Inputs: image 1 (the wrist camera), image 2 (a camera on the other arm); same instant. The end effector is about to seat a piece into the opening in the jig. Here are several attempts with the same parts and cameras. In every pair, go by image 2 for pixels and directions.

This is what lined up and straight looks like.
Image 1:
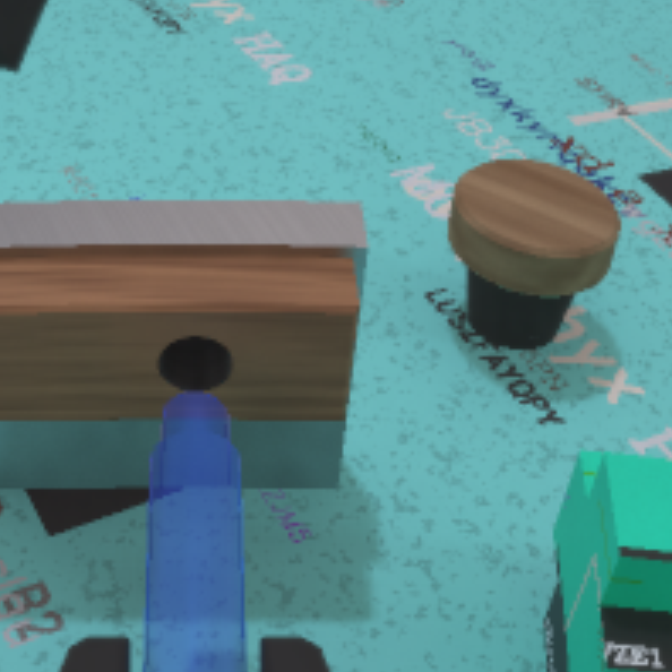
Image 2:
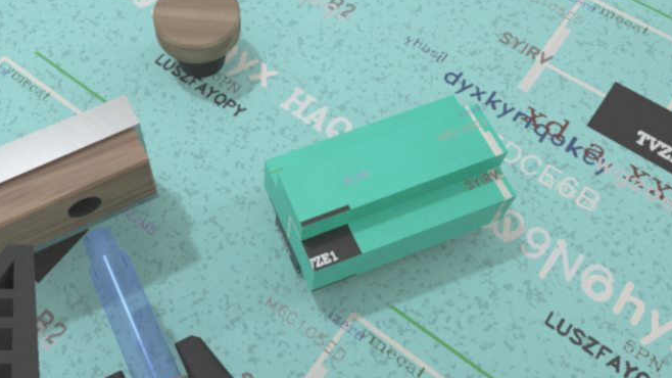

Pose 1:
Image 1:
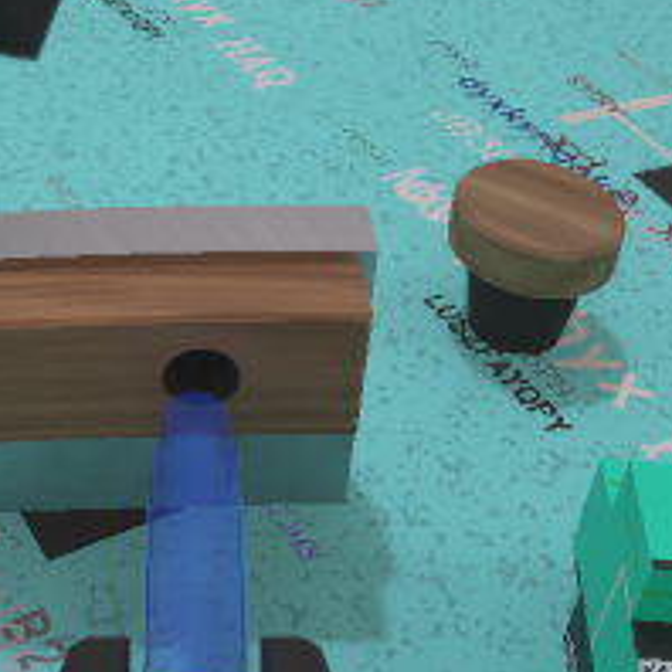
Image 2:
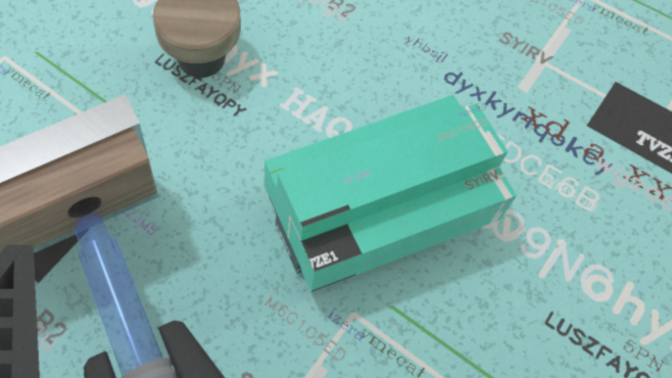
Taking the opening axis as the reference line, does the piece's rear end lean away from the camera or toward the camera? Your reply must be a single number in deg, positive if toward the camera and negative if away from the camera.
-1

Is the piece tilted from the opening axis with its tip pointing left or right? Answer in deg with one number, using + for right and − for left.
2
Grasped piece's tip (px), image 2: [87, 221]
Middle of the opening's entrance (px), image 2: [84, 207]
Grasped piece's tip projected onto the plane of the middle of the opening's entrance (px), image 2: [84, 214]

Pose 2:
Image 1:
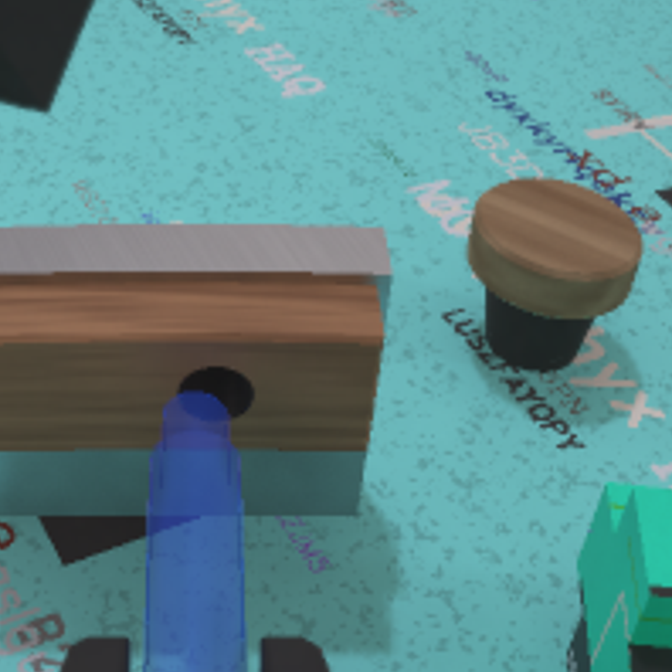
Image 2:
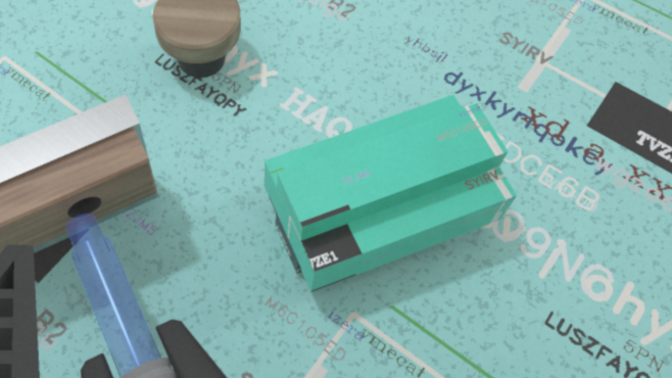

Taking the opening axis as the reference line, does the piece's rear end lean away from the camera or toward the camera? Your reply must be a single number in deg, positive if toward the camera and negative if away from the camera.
0

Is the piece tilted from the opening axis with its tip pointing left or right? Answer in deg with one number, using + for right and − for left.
0
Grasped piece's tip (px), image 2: [80, 222]
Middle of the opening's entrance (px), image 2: [84, 207]
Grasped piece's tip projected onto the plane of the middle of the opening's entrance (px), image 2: [75, 211]

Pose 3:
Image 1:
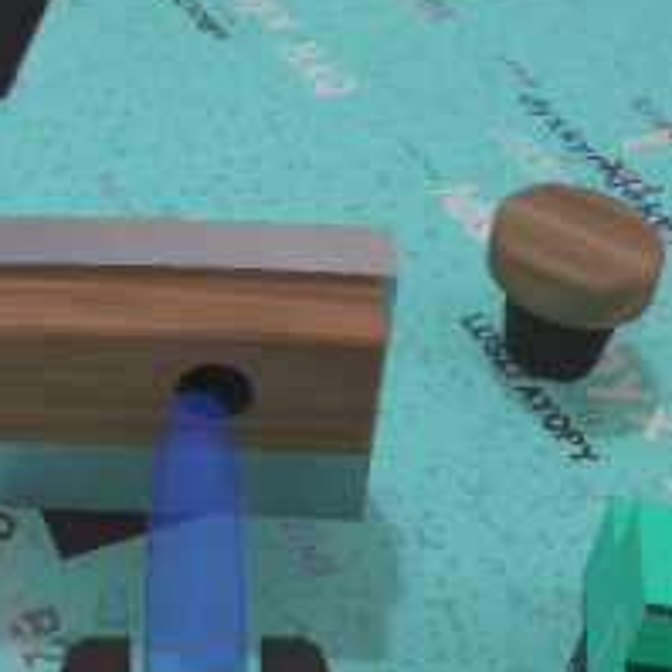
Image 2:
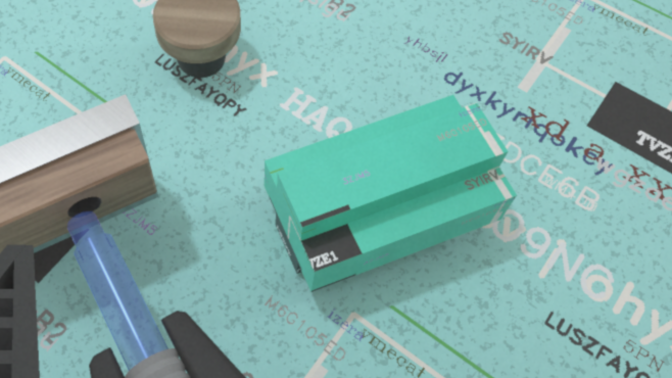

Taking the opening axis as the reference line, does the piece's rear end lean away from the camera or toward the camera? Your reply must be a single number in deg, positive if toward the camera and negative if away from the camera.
0

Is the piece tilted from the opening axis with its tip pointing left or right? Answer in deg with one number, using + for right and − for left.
-3
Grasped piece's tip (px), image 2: [80, 220]
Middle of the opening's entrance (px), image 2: [84, 207]
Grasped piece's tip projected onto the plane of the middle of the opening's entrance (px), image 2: [78, 213]

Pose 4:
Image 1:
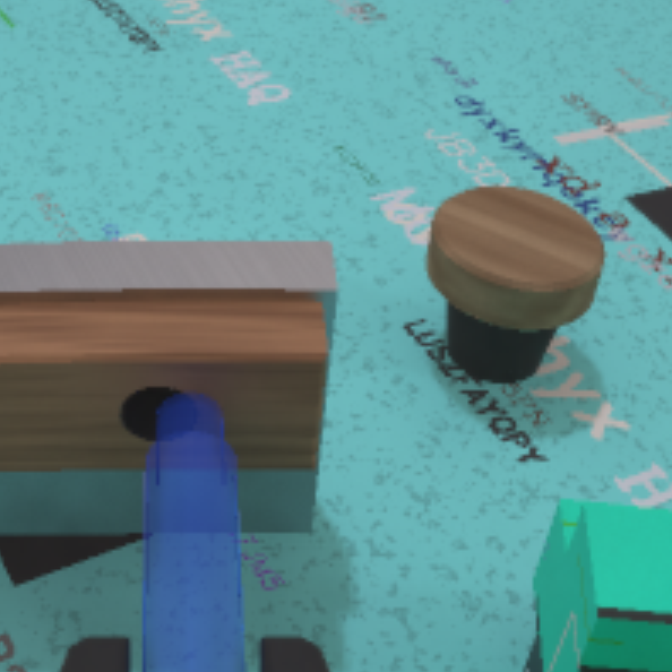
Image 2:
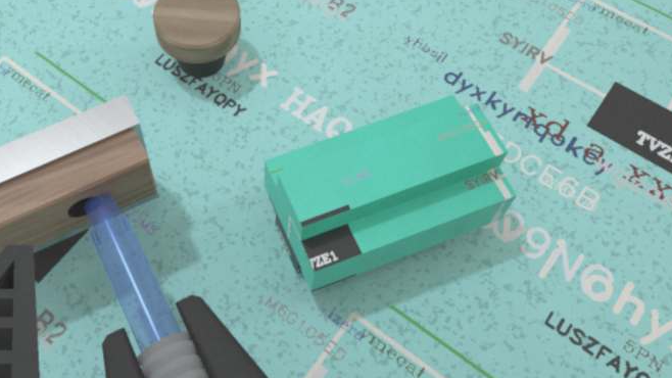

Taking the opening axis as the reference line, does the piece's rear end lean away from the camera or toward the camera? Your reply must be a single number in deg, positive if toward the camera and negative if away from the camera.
0

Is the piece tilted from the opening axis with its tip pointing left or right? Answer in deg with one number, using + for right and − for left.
-1
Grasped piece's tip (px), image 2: [98, 201]
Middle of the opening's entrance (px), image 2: [84, 207]
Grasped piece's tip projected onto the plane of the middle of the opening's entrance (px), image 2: [98, 201]

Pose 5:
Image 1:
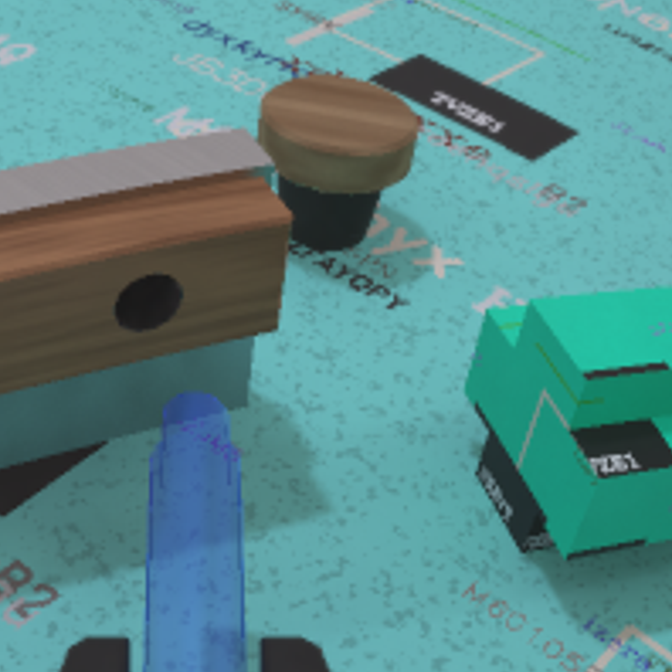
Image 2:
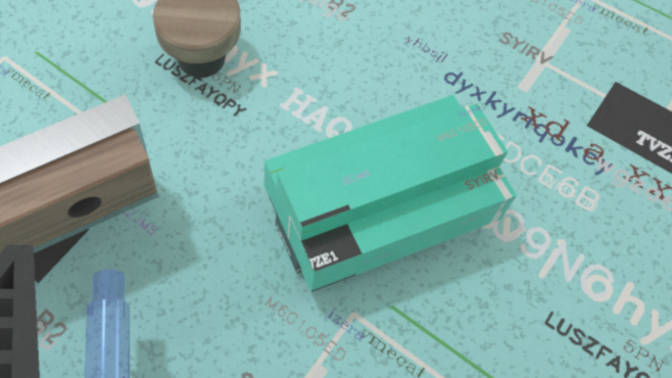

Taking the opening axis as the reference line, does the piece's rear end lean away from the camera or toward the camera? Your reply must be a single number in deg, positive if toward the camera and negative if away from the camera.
-1

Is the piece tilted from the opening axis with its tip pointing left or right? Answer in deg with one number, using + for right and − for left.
22
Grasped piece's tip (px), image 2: [108, 274]
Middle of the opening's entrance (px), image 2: [84, 207]
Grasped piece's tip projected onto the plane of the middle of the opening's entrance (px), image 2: [82, 213]
